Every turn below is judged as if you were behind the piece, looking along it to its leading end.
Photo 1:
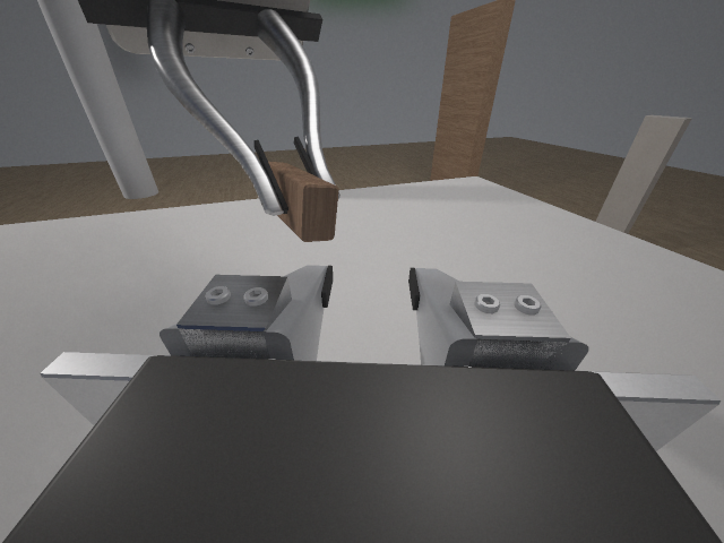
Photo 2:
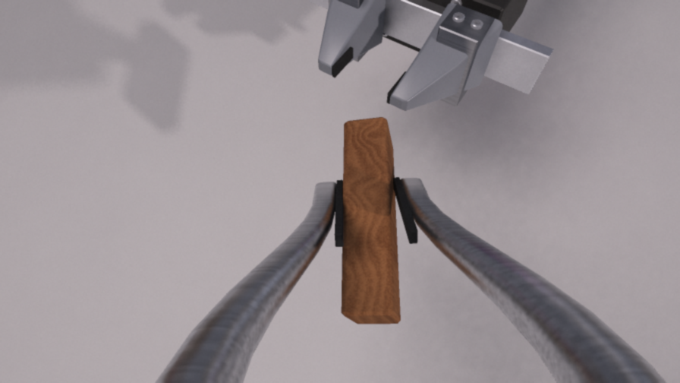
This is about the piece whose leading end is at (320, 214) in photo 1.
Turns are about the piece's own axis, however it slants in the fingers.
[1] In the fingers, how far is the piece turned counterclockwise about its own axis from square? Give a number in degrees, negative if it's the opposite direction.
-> +10
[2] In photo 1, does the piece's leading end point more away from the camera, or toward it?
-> toward
